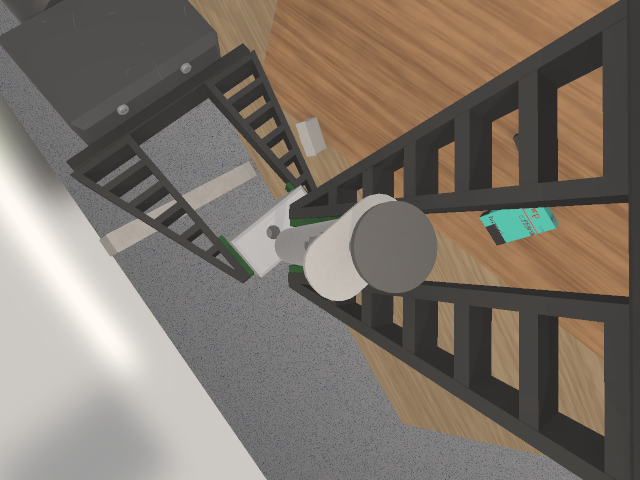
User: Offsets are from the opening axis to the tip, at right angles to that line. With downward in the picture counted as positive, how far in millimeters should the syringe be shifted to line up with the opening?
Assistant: -5.6 mm

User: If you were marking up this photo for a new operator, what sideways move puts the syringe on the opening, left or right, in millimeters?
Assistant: Left, 1.3 mm

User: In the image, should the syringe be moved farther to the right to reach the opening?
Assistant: No

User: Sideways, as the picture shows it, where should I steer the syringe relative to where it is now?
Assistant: Further left
